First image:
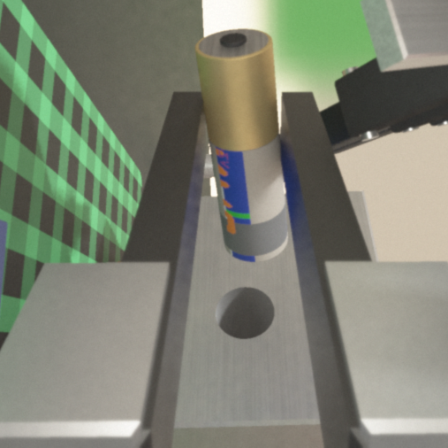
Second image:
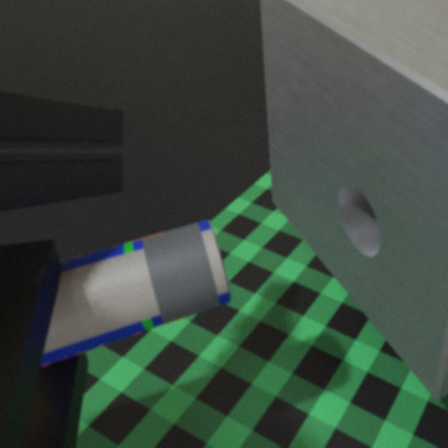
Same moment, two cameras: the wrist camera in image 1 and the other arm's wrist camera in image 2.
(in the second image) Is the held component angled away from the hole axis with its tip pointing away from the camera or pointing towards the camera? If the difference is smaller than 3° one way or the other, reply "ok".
Towards
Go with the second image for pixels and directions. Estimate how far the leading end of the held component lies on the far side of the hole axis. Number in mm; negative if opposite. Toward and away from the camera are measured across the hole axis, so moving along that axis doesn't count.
-4
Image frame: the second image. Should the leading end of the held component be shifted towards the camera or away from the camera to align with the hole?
Away
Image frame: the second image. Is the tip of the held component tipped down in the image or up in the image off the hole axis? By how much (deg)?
4.5° down
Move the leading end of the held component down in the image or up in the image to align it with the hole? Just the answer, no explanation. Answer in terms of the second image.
Down
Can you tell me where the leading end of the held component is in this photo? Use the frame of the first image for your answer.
[256, 240]
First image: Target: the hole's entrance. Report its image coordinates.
[245, 312]
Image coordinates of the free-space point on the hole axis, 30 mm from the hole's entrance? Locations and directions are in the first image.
[241, 262]
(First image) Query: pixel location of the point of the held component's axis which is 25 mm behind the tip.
[249, 178]
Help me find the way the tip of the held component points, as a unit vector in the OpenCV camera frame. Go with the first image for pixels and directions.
[0.09, 0.85, 0.51]
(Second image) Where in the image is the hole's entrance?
[358, 220]
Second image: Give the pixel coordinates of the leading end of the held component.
[220, 260]
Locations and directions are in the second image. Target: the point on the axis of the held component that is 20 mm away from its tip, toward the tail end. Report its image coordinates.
[134, 286]
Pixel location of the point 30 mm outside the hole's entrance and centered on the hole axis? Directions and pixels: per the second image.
[263, 259]
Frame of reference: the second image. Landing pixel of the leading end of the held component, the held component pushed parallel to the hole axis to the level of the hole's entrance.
[358, 205]
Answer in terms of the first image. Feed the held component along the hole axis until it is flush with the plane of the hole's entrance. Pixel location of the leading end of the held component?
[259, 310]
